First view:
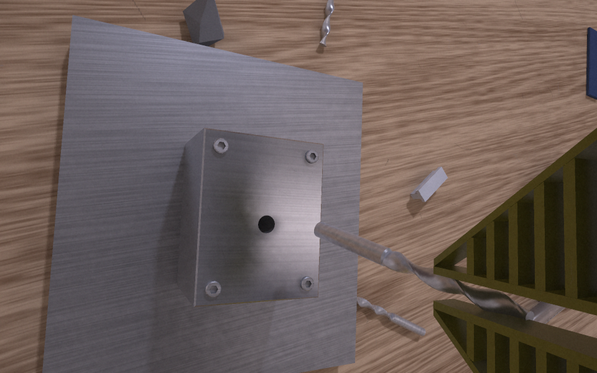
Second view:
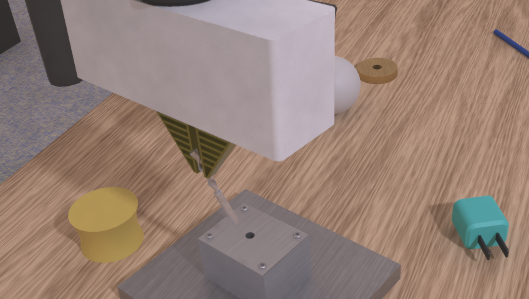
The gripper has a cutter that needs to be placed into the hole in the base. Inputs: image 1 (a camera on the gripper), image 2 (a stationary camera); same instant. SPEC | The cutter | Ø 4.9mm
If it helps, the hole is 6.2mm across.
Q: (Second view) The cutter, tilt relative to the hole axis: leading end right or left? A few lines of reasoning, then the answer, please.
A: Leading end at (235, 222)
50 mm back along its center line: (200, 163)
If it were straight, that would be at (226, 157)
The difference has a component of 26.4 px left
At about 1.73 px/mm, that's 26.4 / 1.73 = 15.3 mm
Its back end leans asin(15.3 / 50) = 18° that way, so its leading end points right
Final answer: Right

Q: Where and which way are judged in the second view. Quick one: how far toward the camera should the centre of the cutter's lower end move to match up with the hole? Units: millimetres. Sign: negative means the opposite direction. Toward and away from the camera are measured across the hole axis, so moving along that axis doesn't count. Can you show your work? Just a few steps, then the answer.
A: The second view: leading end at (235, 222), hole at (249, 235)
The first view: leading end at (318, 229), hole at (266, 224)
Let g be the gap along the axis, d the offset away from the second view's camera, and s the offset to the right in the second view
s ≈ -7.8 mm
In the second view it looks 9.2 mm out along the axis: 0.75 g + 0.67 d + 0.01 s = 9.2
In the first view it looks 16.3 mm out along the axis: 0.37 g - 0.55 d - 0.75 s = 16.3
Solving: g = 18.3 mm, d = -6.7 mm
Final answer: -6.7
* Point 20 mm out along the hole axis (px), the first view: (291, 227)
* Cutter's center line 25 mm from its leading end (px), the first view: (382, 255)
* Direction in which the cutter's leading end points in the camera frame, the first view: [-0.61, -0.18, 0.77]
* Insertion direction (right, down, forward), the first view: [-0.44, 0.04, 0.89]
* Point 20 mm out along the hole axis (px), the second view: (246, 211)
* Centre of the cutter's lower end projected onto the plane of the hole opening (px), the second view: (238, 244)
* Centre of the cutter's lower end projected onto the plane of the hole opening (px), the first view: (293, 225)
